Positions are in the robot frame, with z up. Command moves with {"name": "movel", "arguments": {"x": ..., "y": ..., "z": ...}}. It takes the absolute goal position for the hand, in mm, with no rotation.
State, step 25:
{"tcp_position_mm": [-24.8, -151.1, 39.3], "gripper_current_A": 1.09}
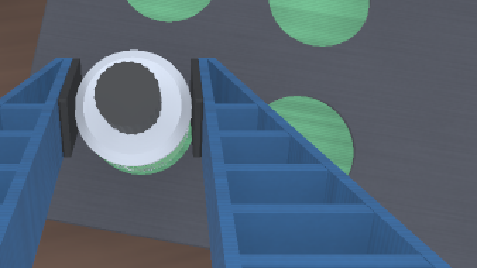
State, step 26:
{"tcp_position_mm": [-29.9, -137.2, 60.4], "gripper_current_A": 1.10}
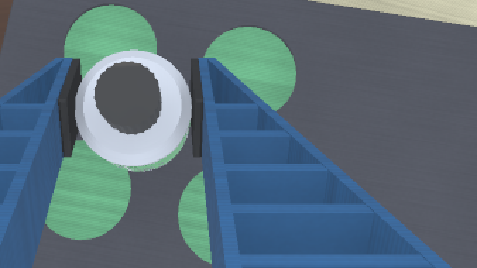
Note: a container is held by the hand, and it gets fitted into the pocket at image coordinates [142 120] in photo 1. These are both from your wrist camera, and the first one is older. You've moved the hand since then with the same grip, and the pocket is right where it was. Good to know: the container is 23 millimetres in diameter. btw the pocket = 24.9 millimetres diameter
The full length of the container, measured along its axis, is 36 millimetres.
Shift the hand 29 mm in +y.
{"name": "movel", "arguments": {"x": -29.9, "y": -108.2, "z": 60.4}}
